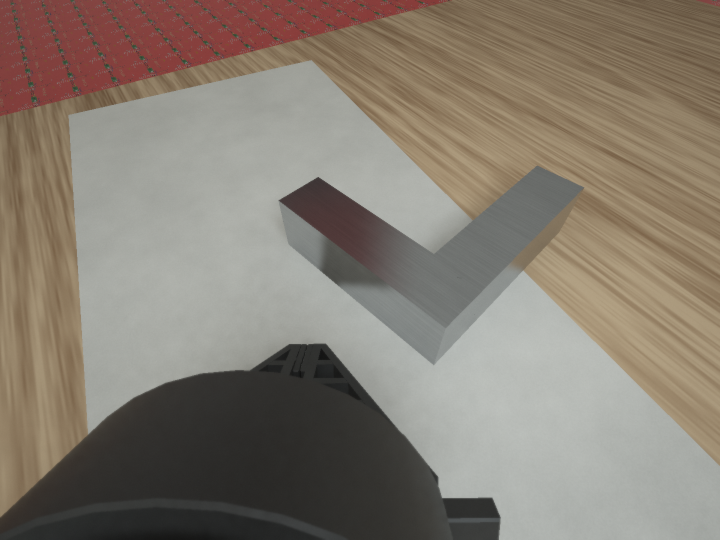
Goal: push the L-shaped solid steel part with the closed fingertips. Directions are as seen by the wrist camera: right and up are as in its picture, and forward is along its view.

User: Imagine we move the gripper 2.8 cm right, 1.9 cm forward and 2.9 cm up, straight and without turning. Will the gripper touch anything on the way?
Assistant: Yes
